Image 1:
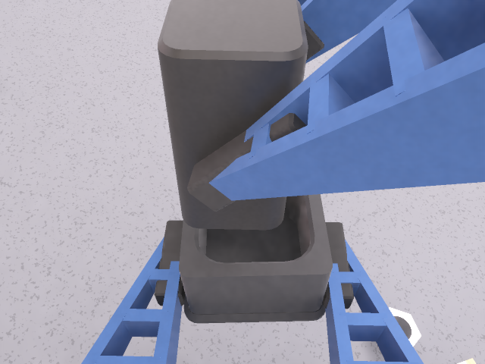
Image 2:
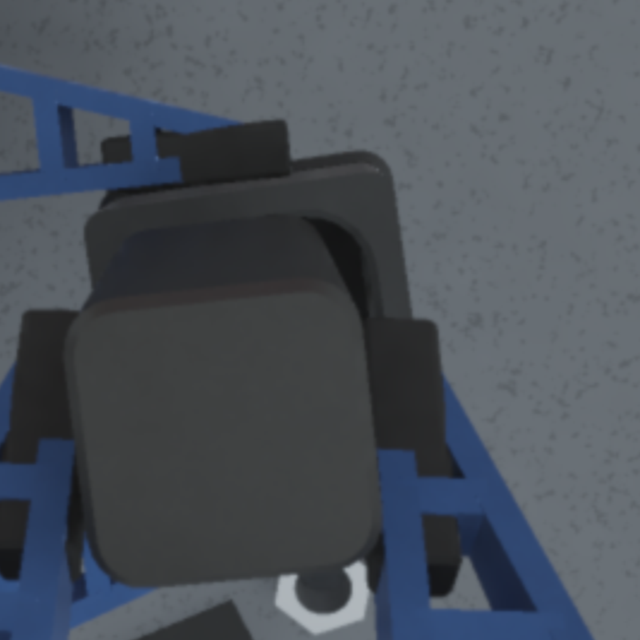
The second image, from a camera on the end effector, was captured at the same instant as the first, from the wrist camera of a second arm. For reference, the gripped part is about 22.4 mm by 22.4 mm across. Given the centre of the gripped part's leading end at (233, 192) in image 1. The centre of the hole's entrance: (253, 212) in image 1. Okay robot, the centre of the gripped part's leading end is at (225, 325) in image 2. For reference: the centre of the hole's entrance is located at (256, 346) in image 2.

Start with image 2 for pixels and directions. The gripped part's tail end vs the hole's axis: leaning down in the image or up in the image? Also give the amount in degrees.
down, 2°
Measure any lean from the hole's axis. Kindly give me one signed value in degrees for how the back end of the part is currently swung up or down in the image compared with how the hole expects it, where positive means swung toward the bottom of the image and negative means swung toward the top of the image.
+2°
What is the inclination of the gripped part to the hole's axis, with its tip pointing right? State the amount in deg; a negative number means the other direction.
-2
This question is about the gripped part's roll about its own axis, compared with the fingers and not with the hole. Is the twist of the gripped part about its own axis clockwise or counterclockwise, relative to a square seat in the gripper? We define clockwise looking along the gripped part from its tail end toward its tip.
counterclockwise
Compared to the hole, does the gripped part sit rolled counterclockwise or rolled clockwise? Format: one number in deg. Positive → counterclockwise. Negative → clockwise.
-2
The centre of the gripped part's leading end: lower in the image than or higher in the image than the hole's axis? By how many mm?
higher, 4.3 mm
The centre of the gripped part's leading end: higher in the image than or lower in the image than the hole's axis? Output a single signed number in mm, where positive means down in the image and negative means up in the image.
-4.3
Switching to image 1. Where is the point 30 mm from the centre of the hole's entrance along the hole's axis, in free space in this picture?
(254, 124)
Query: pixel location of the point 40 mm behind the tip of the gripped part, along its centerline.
(234, 29)
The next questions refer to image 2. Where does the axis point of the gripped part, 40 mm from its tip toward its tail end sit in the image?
(222, 431)
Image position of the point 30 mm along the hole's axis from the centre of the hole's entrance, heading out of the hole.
(249, 407)
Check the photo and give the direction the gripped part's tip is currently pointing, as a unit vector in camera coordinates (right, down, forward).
[0.06, -0.09, 0.99]
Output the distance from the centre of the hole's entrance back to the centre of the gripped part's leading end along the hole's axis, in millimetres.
11.2 mm
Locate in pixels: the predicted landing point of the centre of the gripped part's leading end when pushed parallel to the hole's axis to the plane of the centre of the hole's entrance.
(230, 308)
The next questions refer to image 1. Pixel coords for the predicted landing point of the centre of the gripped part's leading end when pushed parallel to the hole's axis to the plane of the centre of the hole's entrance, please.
(235, 220)
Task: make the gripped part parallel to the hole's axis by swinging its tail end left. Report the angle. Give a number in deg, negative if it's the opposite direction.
2
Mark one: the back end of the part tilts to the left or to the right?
right
